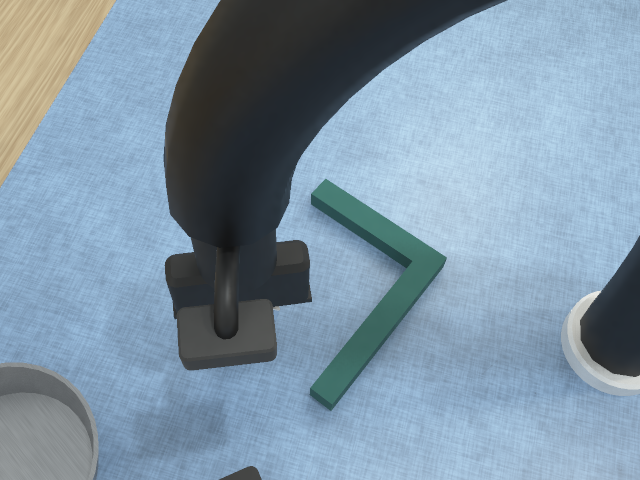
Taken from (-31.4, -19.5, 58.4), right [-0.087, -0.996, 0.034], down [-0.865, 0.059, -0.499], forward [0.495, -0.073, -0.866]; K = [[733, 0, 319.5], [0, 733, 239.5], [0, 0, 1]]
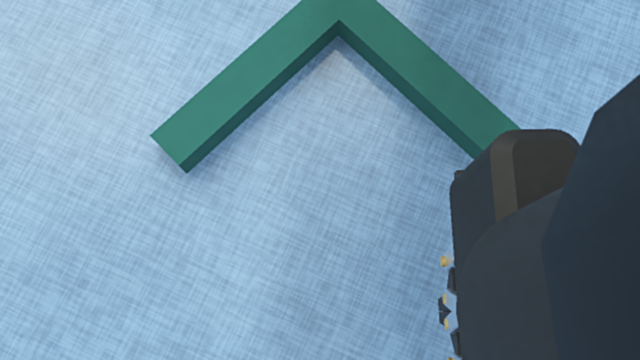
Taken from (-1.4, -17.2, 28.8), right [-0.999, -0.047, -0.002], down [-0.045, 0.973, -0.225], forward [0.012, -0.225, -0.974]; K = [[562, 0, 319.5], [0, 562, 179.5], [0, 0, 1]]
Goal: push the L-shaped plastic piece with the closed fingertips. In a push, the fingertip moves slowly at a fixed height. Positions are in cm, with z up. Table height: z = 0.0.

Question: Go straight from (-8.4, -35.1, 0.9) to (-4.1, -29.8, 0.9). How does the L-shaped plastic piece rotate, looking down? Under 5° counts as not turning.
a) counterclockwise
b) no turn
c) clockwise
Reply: b
